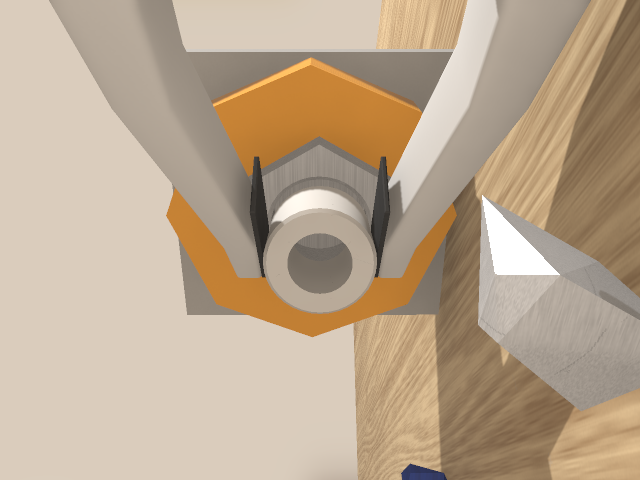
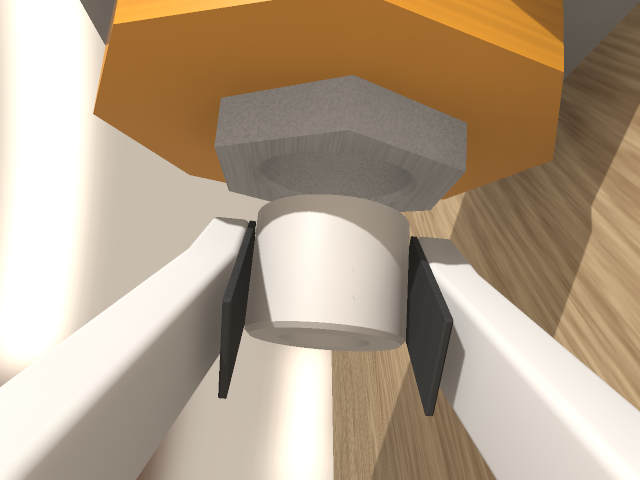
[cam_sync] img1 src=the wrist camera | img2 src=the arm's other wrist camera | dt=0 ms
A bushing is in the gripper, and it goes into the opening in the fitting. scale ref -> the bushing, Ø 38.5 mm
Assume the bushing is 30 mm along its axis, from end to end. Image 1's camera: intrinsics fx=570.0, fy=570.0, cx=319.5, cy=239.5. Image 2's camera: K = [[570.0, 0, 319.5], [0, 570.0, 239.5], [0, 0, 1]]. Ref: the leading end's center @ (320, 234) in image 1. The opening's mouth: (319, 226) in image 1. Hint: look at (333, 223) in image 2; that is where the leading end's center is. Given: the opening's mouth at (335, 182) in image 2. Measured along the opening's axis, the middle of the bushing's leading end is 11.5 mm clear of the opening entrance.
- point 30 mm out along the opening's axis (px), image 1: (319, 260)
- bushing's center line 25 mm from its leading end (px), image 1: (320, 258)
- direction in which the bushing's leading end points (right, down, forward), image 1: [0.00, -0.34, 0.94]
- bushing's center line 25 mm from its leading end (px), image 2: (325, 320)
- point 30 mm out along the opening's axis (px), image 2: (325, 296)
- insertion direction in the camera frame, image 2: [0.08, -0.97, 0.22]
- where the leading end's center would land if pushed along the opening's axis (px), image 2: (336, 180)
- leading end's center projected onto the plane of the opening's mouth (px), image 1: (319, 222)
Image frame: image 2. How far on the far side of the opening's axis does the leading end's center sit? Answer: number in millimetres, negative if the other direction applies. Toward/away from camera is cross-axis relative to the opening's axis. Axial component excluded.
-1.8
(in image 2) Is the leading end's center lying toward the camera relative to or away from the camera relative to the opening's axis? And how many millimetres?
toward, 1.8 mm
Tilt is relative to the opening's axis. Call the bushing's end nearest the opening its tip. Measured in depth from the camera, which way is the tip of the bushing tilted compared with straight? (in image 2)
Away from the camera
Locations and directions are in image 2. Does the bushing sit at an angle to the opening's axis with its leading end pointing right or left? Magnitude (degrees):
left, 0.1°
